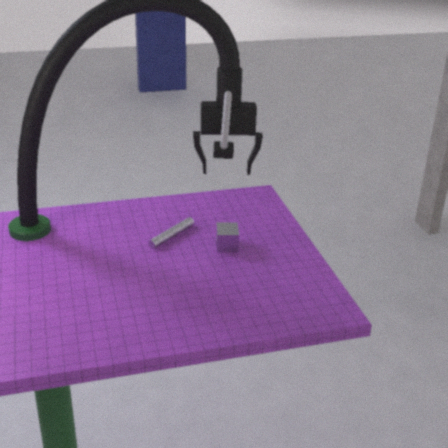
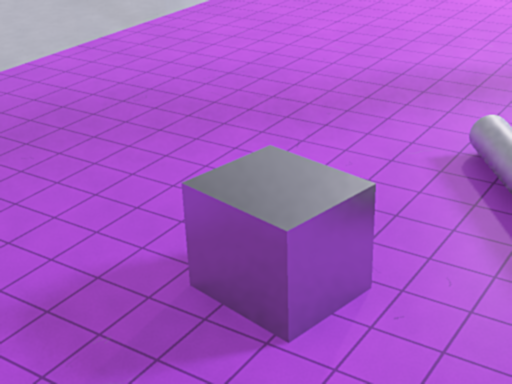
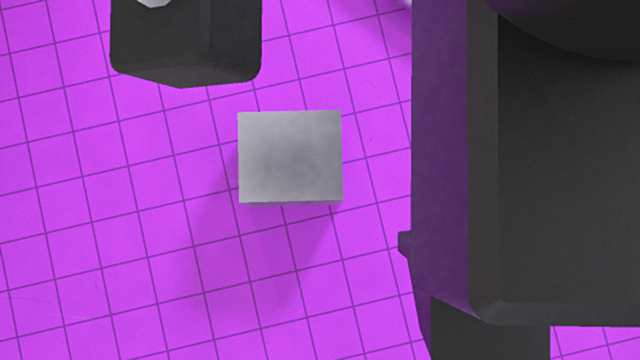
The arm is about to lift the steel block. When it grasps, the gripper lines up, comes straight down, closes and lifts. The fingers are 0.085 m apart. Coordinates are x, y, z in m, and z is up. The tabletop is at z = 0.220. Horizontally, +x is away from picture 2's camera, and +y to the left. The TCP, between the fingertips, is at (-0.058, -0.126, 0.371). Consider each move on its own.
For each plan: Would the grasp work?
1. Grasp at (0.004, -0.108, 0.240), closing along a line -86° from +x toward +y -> No.
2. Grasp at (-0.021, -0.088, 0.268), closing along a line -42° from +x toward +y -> No.
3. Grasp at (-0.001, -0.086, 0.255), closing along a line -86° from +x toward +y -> No.
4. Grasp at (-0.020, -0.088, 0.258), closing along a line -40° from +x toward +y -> Yes.
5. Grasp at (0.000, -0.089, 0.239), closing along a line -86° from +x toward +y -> No.
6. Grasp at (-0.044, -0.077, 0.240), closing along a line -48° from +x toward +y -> No.
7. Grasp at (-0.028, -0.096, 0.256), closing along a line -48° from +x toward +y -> Yes.
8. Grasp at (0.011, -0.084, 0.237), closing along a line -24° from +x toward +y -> No.
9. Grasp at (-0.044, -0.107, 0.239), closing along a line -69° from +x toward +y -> No.
